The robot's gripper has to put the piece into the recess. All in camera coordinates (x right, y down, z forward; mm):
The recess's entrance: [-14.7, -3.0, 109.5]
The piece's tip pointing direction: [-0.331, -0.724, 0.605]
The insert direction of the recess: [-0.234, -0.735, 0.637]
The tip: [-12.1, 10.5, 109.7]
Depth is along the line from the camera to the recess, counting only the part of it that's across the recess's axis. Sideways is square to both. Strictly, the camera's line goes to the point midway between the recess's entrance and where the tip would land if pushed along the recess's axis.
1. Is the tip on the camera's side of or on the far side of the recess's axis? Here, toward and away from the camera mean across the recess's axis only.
Far side

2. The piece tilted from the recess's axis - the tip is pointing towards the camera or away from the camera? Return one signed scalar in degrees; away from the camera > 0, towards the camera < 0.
-1.2

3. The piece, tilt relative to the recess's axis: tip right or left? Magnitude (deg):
Left, 5.8 degrees
